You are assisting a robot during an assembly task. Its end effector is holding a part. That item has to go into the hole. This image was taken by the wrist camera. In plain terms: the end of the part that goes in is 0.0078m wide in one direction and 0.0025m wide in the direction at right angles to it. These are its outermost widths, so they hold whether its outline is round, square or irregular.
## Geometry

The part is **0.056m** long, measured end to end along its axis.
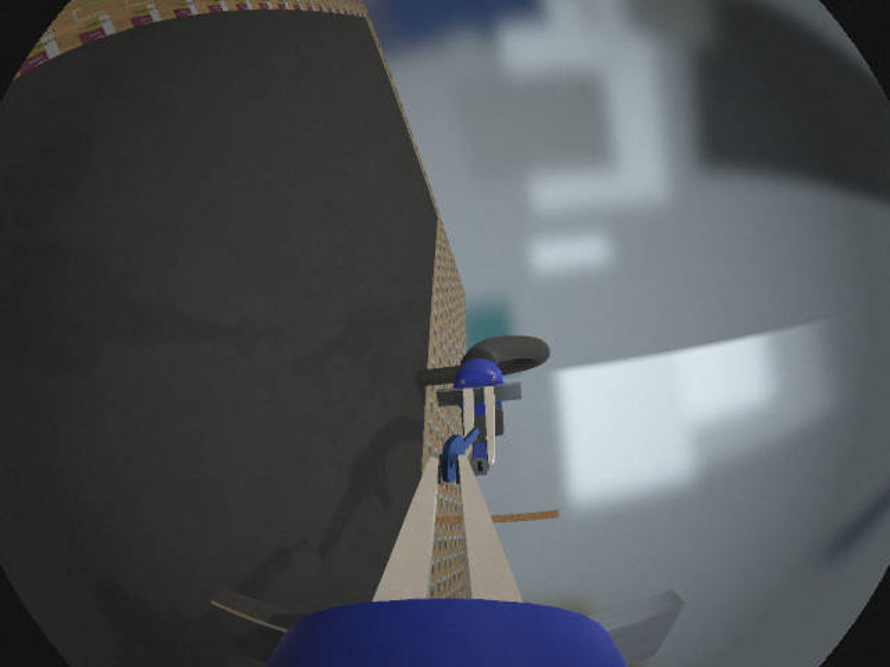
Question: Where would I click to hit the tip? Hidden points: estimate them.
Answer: (476, 431)
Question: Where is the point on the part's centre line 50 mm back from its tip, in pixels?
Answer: (449, 462)
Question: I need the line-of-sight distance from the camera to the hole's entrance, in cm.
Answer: 22.7 cm
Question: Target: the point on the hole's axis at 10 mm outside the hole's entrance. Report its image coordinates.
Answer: (479, 471)
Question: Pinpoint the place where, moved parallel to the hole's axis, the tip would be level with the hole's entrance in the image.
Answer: (477, 427)
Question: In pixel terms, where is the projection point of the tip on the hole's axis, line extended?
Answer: (479, 471)
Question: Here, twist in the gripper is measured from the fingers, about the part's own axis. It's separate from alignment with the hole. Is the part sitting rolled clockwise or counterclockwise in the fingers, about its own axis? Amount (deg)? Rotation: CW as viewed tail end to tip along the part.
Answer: Unclear from this view: probably between 14° clockwise and 19° counterclockwise. I'd look again from closer, or from another side.
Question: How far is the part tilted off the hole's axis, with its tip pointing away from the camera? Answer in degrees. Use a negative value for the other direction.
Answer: -5
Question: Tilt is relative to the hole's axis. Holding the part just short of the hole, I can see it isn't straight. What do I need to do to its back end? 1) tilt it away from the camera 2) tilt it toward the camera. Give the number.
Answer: 2
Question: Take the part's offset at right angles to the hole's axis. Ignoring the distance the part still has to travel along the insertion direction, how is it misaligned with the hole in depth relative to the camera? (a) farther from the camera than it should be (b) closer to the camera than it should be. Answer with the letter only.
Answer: b
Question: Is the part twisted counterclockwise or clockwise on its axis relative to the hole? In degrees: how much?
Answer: Can't tell exactly from this view: somewhere between 30° clockwise and 3° counterclockwise. I'd look again from closer, or from another side.
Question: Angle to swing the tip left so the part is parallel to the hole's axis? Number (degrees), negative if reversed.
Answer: 15
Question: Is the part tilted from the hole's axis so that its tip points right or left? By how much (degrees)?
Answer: right, 15°
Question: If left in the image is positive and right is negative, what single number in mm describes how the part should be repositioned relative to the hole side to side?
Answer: -3 mm
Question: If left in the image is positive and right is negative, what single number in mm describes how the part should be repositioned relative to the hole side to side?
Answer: -3 mm
